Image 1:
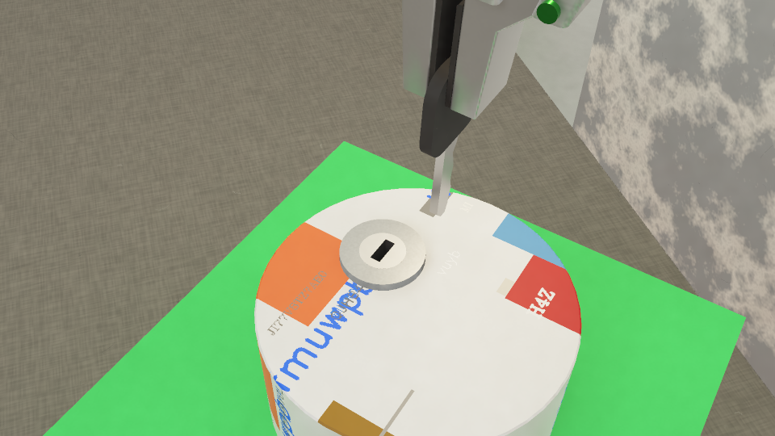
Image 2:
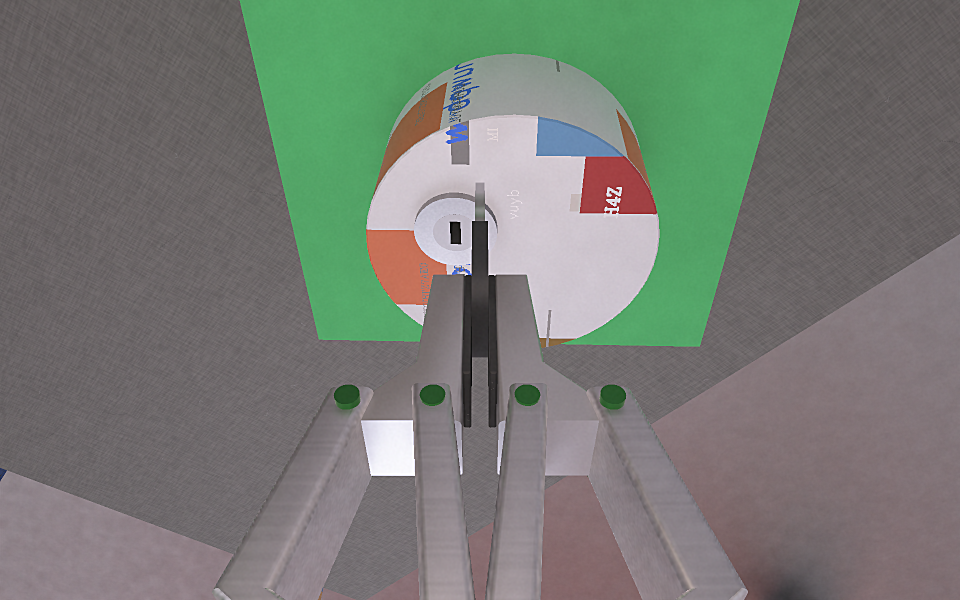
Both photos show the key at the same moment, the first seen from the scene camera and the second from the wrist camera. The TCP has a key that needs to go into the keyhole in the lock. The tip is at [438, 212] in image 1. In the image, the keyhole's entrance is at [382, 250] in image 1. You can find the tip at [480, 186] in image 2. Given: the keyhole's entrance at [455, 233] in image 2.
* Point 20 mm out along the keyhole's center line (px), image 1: [383, 202]
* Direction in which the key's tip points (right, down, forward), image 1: [-0.04, 0.66, 0.75]
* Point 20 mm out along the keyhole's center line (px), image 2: [451, 275]
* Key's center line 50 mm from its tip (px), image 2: [480, 308]
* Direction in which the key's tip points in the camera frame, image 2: [0.00, -0.67, 0.74]
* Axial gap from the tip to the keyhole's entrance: 0.4 cm
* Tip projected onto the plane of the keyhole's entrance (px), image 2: [480, 178]
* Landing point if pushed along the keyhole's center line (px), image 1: [438, 221]

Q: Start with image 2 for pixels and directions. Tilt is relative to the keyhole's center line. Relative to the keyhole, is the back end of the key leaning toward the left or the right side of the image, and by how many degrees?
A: Toward the right side, 2 degrees

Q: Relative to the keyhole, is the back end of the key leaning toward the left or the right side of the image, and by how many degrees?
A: Toward the right side, 2 degrees

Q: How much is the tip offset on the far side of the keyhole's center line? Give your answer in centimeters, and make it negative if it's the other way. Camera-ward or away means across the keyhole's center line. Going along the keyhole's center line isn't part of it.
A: -2.0

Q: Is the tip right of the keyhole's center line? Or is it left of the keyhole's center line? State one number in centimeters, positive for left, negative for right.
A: -0.6

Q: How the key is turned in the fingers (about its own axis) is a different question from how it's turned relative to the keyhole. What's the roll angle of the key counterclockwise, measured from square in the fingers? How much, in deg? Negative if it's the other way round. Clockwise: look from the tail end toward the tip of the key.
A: 0

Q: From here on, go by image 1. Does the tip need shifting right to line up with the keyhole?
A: No
